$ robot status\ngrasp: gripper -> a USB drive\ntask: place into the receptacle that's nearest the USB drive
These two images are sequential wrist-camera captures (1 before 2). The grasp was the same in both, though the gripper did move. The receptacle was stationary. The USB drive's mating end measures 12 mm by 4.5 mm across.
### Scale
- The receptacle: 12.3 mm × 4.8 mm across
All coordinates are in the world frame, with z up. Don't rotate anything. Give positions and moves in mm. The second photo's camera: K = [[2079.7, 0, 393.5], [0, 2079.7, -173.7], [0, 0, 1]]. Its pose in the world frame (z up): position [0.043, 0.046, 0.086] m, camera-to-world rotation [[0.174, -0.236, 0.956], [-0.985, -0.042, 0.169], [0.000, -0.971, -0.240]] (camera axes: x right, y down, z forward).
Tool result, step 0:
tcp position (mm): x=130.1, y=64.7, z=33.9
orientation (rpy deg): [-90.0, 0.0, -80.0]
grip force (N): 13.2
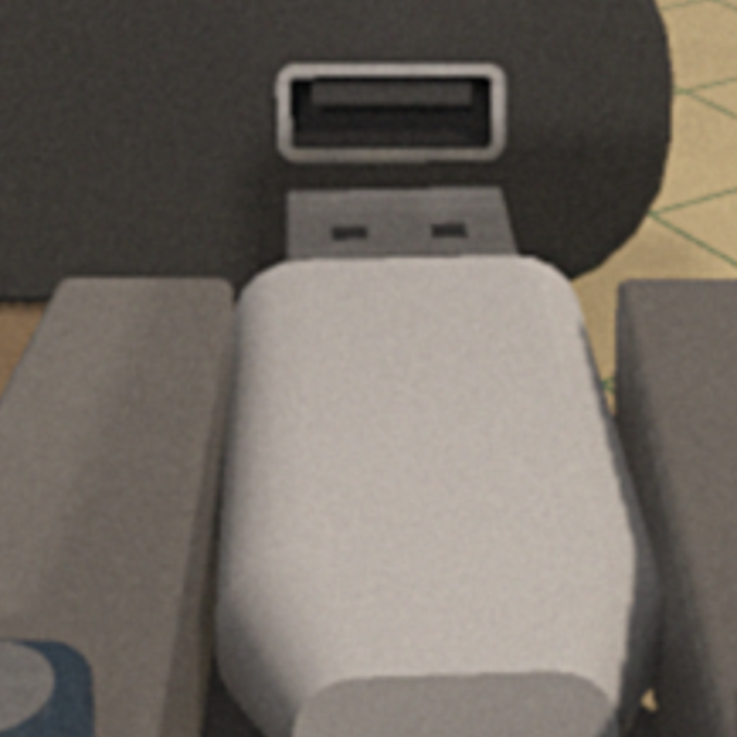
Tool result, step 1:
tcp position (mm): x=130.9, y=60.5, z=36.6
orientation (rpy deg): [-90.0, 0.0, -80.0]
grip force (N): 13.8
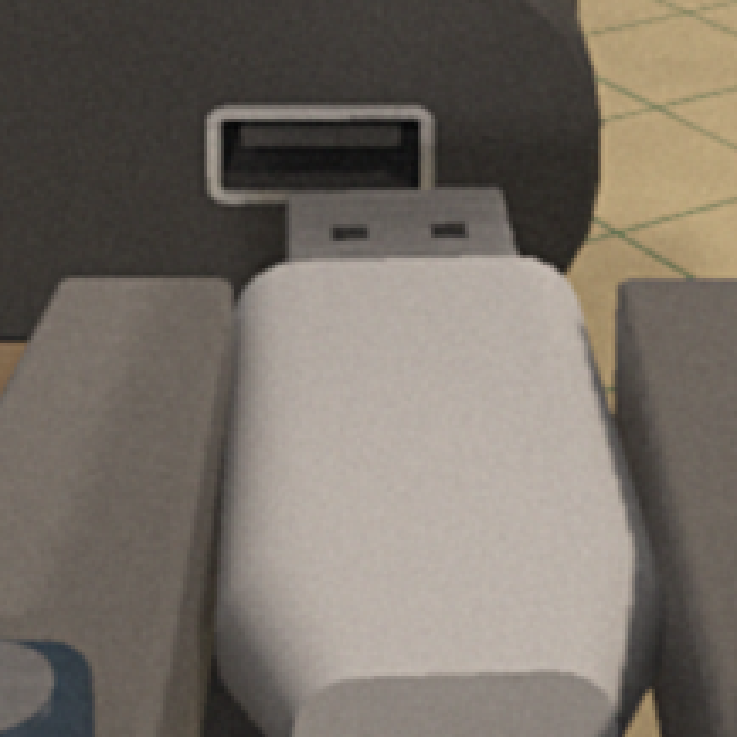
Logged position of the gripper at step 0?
x=130.1, y=64.7, z=33.9
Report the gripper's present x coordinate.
130.9
